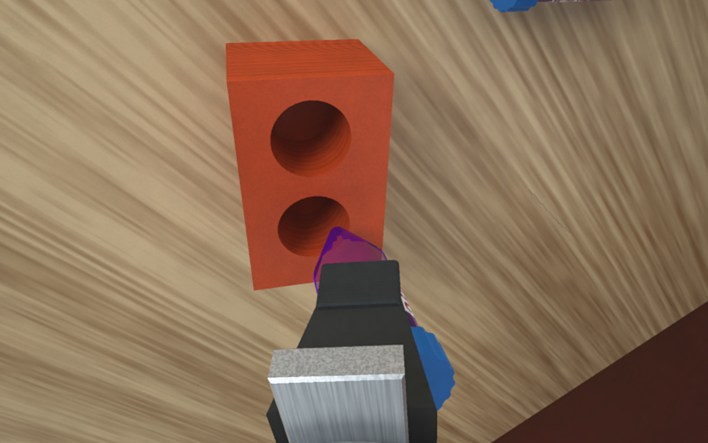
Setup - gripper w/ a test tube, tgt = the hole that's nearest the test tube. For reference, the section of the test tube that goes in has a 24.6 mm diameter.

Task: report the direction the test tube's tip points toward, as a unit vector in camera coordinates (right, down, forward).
[-0.23, -0.54, 0.81]
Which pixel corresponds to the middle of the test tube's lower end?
x=337, y=233
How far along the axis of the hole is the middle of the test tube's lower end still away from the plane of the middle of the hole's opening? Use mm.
6.9 mm
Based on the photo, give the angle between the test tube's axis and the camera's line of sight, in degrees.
37
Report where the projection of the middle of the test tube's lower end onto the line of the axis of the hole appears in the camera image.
x=317, y=238
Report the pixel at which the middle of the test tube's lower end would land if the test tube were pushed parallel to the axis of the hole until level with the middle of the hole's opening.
x=333, y=223
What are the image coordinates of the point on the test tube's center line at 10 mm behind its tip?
x=343, y=250
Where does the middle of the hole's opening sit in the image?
x=314, y=227
